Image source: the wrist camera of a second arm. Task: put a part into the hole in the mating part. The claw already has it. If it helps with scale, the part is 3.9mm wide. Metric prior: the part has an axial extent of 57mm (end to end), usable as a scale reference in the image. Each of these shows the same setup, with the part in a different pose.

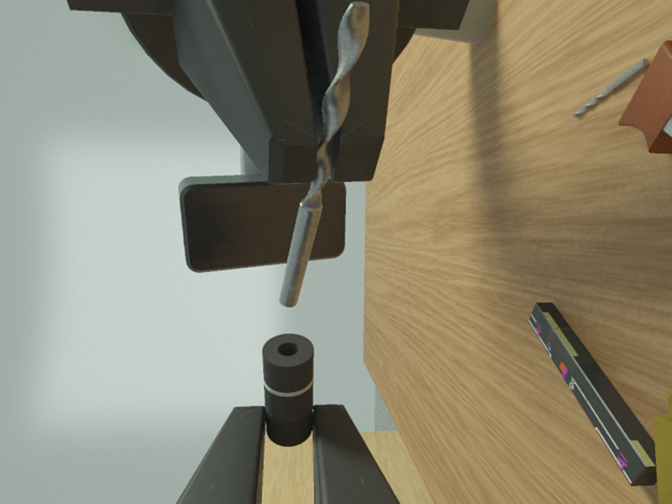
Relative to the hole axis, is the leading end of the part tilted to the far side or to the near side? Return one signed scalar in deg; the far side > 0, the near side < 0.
+15.5
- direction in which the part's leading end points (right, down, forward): [-0.23, 0.74, 0.63]

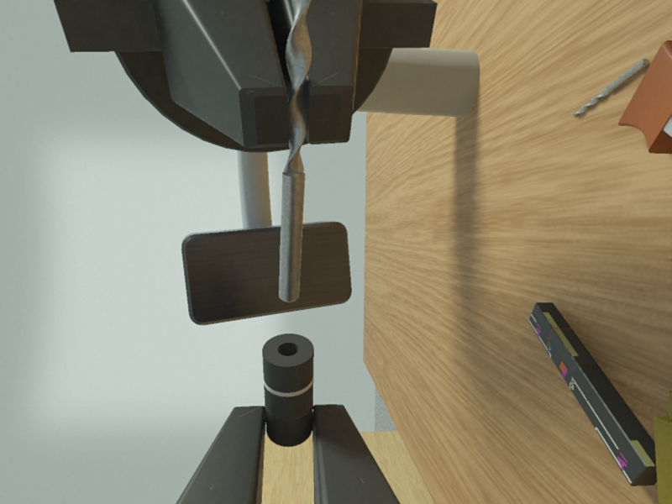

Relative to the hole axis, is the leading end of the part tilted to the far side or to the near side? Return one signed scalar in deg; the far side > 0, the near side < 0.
+0.8
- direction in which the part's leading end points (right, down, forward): [-0.08, 0.89, 0.45]

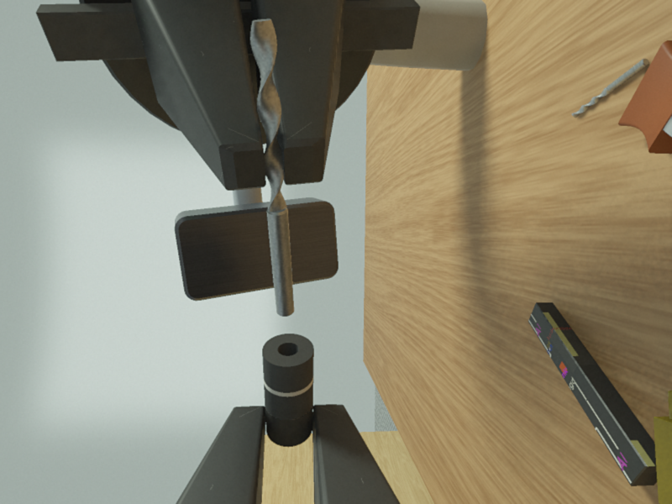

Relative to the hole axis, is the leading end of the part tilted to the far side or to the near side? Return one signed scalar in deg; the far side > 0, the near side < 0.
+7.1
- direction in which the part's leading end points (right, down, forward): [0.00, 0.83, 0.55]

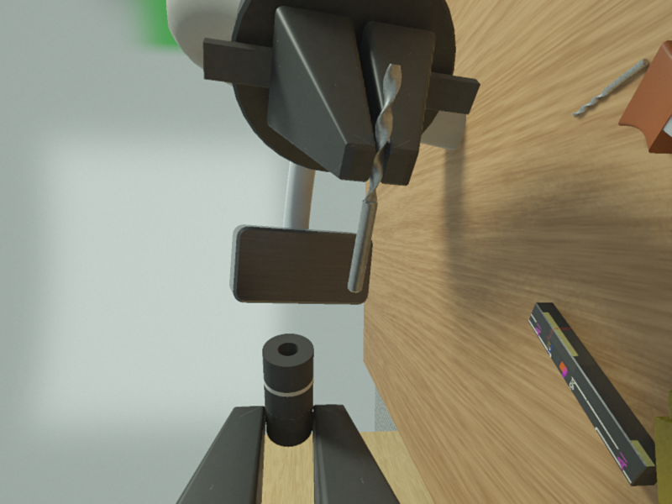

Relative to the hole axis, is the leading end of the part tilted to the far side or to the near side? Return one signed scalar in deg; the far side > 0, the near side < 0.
-1.4
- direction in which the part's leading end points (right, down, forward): [-0.14, 0.90, 0.41]

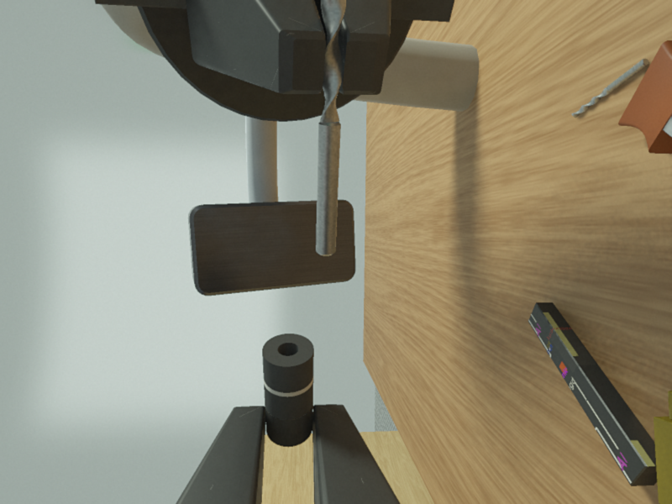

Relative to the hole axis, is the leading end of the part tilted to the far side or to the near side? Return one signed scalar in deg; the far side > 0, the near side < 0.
+1.0
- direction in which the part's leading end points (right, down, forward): [-0.04, 0.89, 0.46]

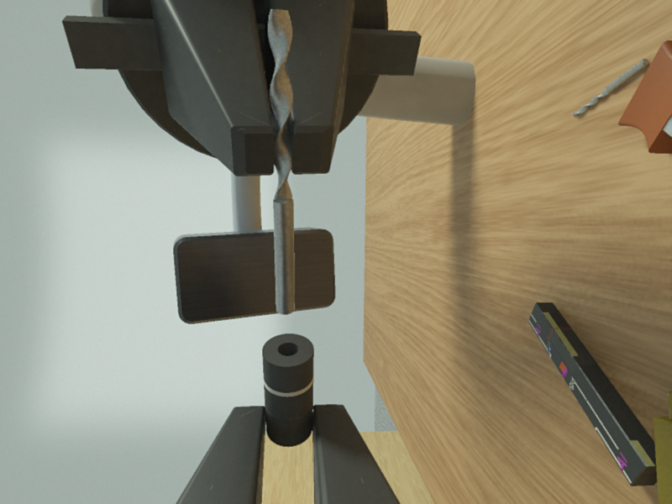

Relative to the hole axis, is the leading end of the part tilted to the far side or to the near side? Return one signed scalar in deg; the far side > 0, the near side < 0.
0.0
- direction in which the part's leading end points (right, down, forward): [-0.04, 0.90, 0.44]

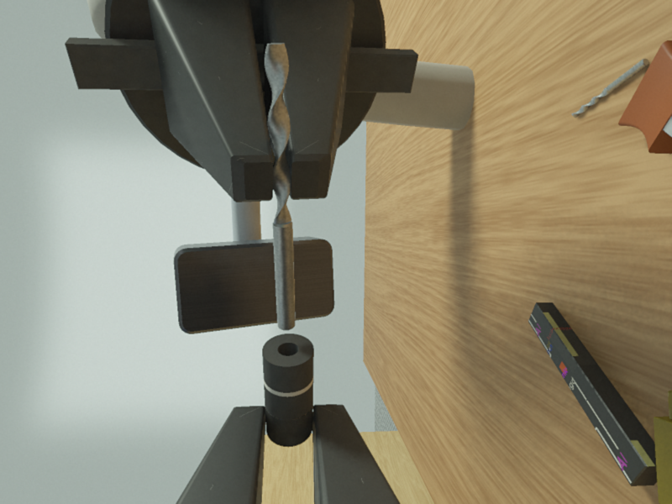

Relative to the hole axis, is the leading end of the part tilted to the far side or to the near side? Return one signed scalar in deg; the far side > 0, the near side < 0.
+2.1
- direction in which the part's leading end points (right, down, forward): [-0.02, 0.88, 0.47]

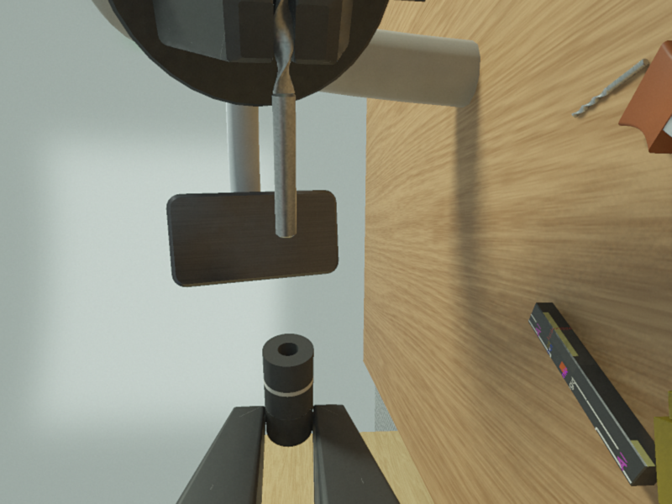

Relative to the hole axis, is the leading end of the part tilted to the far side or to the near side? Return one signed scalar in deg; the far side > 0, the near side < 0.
0.0
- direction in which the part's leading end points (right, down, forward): [-0.04, 0.90, 0.44]
